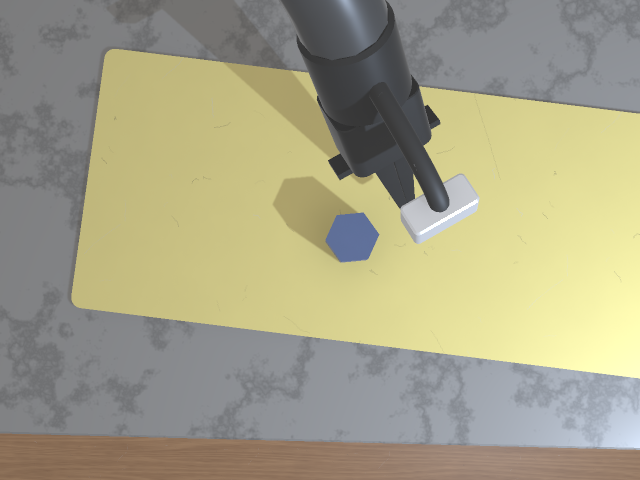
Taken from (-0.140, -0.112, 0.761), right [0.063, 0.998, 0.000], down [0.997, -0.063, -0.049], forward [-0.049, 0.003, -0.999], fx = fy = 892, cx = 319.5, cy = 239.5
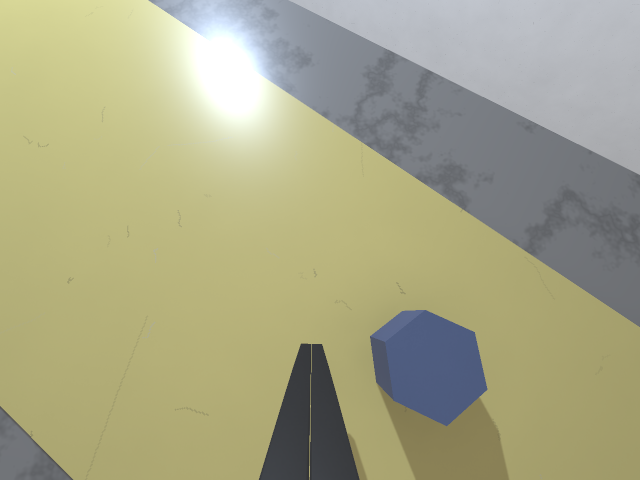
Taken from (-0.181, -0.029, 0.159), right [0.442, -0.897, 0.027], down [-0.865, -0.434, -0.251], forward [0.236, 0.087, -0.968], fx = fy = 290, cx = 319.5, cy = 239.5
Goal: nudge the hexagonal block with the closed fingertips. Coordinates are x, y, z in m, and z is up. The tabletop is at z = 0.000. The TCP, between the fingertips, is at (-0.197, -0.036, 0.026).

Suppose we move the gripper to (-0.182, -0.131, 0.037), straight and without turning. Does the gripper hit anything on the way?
Yes.

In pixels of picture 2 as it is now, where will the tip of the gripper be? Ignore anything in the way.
(553, 439)
